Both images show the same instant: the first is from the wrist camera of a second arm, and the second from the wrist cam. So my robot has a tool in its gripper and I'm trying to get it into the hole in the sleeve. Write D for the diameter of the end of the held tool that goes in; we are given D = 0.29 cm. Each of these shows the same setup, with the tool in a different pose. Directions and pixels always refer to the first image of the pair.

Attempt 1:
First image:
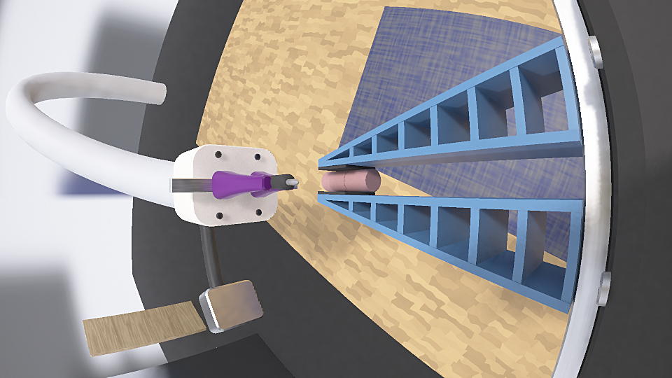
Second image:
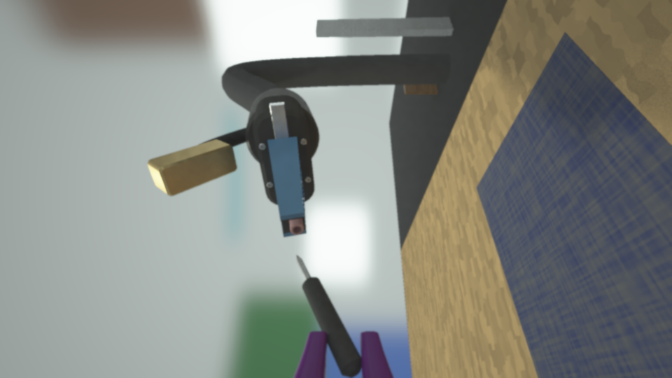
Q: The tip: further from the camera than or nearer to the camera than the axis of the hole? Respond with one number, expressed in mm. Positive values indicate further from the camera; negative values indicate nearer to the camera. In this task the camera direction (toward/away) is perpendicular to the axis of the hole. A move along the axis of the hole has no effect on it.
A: -1.8
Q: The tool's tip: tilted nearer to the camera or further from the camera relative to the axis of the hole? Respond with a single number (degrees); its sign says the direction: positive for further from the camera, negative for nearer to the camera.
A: -13.6
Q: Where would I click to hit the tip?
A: (298, 182)

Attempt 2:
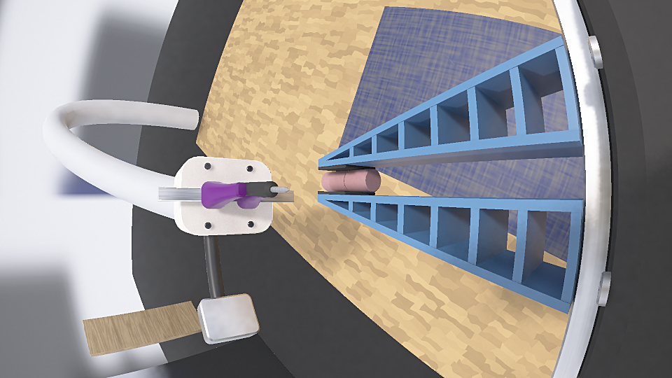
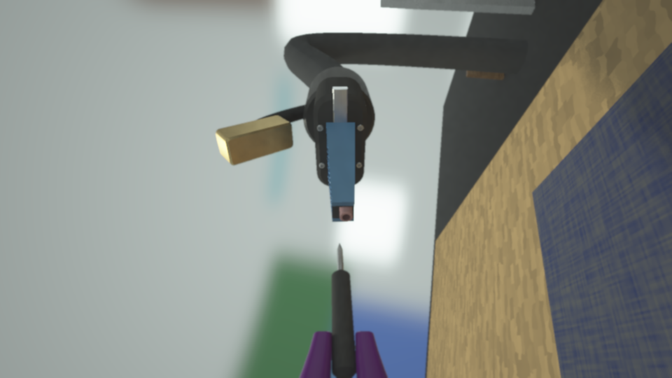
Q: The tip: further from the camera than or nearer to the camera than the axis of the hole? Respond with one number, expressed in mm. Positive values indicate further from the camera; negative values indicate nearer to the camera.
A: -4.3
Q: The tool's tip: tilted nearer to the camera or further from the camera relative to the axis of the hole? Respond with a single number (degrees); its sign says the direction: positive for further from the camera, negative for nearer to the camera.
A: -0.6
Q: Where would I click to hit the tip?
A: (289, 189)
